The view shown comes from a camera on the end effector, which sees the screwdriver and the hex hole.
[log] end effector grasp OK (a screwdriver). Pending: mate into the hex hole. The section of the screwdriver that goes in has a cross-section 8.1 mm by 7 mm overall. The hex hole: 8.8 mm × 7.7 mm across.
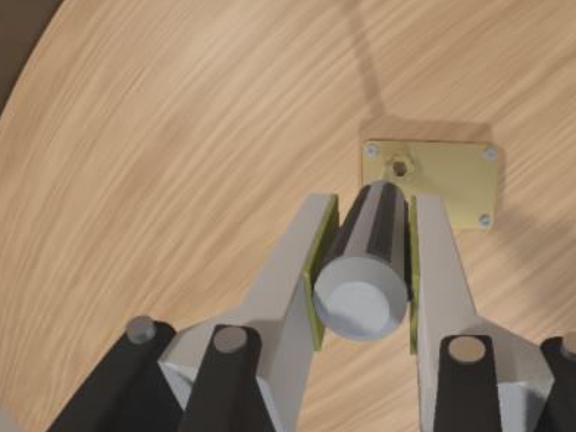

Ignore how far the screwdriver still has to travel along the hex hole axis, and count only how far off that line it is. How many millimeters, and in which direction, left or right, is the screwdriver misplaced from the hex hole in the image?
5 mm, left
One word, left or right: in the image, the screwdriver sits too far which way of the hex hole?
left
